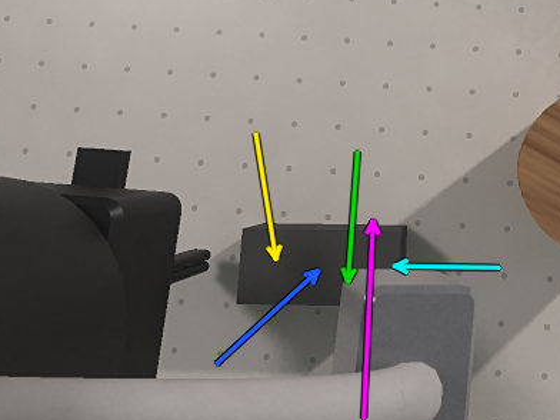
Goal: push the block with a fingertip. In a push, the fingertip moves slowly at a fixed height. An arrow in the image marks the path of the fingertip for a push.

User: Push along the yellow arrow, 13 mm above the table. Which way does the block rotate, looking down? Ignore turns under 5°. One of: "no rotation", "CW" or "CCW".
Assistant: CCW
